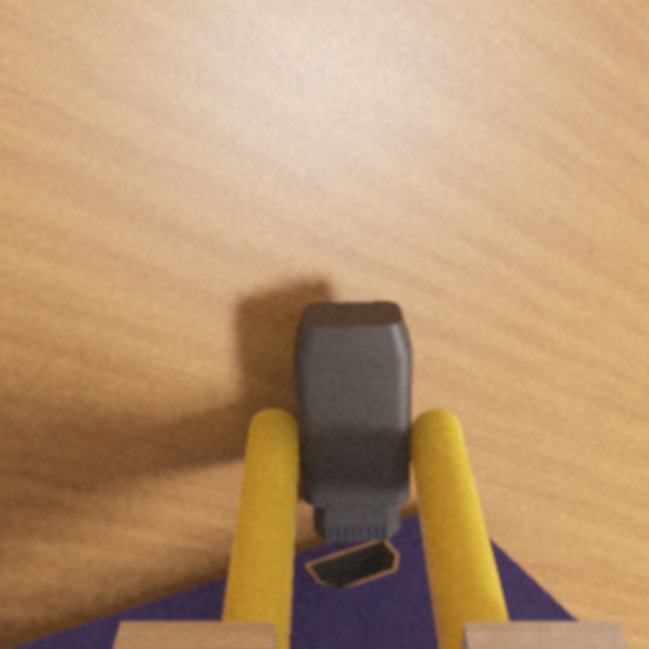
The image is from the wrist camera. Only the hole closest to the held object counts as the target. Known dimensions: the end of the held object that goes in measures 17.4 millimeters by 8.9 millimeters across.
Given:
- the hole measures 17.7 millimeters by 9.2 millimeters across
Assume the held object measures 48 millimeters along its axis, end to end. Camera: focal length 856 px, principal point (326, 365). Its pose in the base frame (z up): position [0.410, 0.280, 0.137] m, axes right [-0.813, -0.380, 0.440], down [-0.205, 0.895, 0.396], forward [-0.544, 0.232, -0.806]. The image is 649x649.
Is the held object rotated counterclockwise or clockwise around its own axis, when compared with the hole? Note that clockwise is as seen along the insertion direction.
clockwise
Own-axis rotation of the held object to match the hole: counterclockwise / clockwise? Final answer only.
counterclockwise
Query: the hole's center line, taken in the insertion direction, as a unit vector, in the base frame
[-0.45, 0.90, 0.00]
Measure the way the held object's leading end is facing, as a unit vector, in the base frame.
[-0.47, 0.88, -0.04]
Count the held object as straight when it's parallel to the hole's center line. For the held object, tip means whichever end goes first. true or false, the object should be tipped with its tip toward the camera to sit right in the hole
true
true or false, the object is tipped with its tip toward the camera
false
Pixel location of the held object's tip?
(356, 527)
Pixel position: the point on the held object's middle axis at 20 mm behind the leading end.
(354, 445)
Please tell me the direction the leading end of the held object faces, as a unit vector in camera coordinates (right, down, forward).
[0.03, 0.87, 0.49]
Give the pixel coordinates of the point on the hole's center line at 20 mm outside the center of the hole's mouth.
(356, 485)
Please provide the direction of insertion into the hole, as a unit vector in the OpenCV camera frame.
[0.02, 0.89, 0.45]
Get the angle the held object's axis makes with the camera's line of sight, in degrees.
50
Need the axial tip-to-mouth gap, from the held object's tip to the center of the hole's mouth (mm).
9.8
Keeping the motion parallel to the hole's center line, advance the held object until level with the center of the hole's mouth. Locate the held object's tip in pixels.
(356, 565)
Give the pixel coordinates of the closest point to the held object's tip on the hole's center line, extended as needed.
(356, 527)
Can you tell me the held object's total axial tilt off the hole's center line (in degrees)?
3
